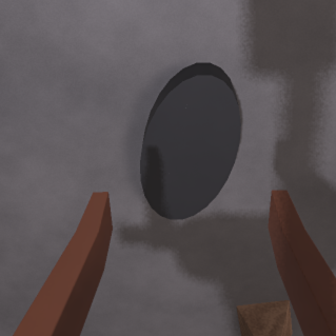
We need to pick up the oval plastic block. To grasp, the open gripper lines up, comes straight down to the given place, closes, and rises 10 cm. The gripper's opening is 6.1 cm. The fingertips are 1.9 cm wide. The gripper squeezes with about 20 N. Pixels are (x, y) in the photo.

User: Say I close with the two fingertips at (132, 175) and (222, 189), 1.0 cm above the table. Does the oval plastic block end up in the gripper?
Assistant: Yes.
